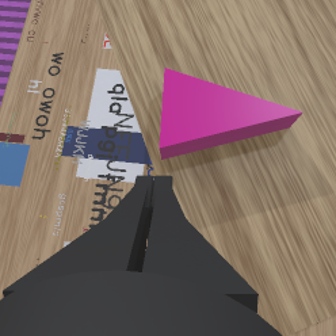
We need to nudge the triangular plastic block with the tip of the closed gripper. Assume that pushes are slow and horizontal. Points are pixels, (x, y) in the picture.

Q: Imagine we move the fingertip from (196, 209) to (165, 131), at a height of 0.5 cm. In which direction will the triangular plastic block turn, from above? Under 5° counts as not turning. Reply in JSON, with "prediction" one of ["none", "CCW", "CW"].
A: {"prediction": "CW"}
